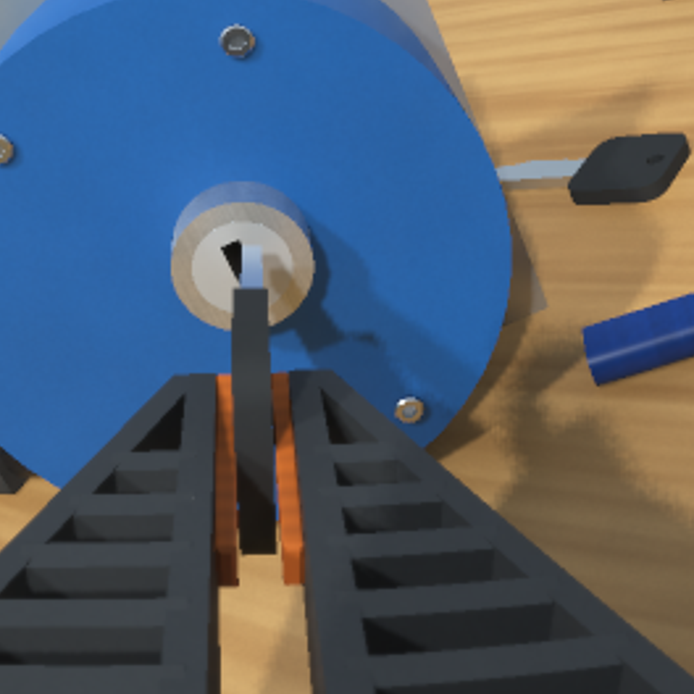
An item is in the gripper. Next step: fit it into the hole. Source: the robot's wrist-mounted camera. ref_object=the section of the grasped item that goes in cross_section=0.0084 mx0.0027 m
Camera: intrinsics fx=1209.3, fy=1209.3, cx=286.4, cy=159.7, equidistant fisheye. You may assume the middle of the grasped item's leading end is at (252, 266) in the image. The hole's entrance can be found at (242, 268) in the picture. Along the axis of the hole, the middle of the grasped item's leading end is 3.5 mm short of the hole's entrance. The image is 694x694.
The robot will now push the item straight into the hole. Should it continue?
No. Tilt the item's back end 4° away from the viewer, pivoting on its tip. Twist it 22° anticlockwise, as seen from its back end. Move the item 1 mm to the left and 2 mm away from the viewer. Then guide it straight in.

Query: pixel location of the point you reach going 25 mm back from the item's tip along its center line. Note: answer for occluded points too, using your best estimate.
(253, 342)

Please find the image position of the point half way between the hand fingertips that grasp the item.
(252, 390)

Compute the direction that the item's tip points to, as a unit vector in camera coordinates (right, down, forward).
[-0.03, -0.28, 0.96]

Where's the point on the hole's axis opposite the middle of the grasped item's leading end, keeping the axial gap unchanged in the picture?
(242, 278)

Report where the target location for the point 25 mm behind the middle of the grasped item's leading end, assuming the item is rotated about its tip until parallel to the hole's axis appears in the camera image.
(257, 355)

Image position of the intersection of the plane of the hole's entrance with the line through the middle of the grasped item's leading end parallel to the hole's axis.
(251, 256)
